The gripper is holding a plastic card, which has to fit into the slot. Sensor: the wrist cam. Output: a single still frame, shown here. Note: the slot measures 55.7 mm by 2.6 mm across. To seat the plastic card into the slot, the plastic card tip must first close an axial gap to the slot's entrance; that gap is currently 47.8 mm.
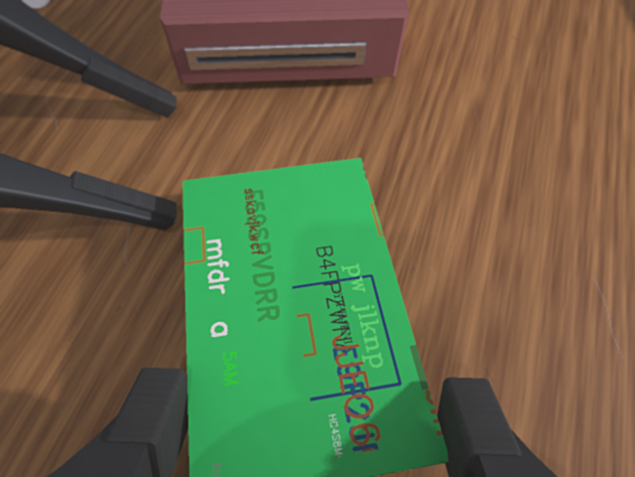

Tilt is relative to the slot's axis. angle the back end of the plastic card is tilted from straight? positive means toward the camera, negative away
+4°

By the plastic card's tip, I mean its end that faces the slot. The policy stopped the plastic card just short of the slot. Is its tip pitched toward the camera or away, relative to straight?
Its tip is pitched away from the camera.

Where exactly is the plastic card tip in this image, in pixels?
(273, 169)

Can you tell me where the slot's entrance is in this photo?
(276, 57)

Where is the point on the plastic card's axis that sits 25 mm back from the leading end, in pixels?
(284, 238)

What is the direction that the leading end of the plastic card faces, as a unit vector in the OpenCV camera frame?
[-0.17, -0.83, 0.53]

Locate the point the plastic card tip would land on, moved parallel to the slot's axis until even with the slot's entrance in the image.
(271, 59)

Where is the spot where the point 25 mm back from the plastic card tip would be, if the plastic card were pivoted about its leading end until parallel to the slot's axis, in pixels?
(274, 242)
